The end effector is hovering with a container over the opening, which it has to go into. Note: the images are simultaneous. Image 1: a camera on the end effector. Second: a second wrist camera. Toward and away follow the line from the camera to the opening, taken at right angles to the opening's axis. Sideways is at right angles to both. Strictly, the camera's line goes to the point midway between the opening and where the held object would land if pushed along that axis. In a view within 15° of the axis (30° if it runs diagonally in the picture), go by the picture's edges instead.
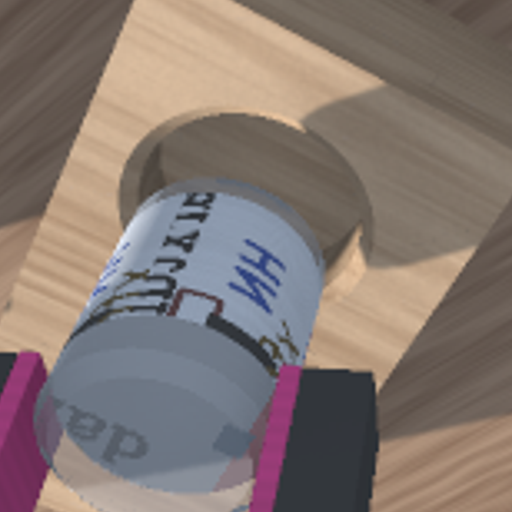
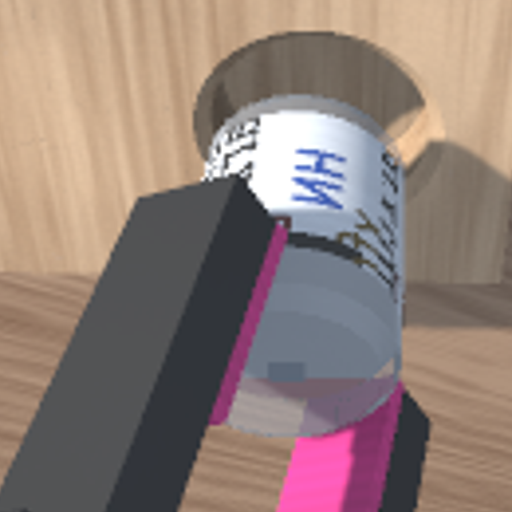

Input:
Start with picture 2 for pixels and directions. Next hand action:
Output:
It's lined up and straight, so slide it straight in.
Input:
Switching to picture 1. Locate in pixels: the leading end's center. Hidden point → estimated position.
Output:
x=229, y=255
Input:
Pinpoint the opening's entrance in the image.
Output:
x=246, y=222
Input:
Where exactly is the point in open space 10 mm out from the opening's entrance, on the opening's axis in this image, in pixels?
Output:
x=229, y=265
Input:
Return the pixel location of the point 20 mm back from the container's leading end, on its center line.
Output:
x=190, y=354
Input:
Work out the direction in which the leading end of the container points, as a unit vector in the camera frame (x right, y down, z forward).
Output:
[0.05, -0.59, 0.81]
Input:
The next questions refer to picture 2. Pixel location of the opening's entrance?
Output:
x=321, y=135
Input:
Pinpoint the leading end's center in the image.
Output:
x=309, y=163
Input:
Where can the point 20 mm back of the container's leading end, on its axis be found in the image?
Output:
x=297, y=269
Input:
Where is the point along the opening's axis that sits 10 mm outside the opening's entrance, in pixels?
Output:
x=316, y=182
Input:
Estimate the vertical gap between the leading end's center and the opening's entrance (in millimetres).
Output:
7
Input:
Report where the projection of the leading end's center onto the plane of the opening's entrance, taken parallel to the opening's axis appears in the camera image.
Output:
x=312, y=132
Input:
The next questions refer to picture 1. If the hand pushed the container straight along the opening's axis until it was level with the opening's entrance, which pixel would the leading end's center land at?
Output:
x=240, y=227
